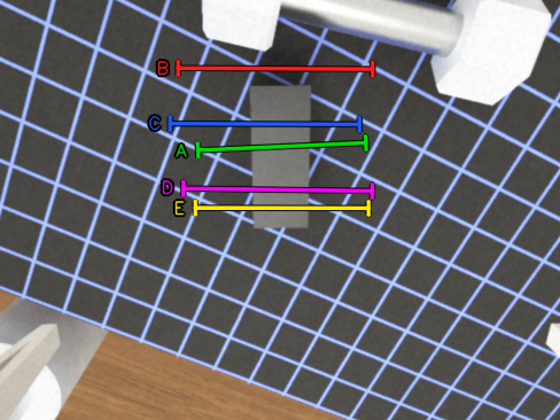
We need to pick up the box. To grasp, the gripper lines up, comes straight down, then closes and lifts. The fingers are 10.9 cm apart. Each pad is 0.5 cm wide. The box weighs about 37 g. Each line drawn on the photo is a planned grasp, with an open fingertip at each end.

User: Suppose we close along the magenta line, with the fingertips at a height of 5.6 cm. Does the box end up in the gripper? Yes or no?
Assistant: Yes
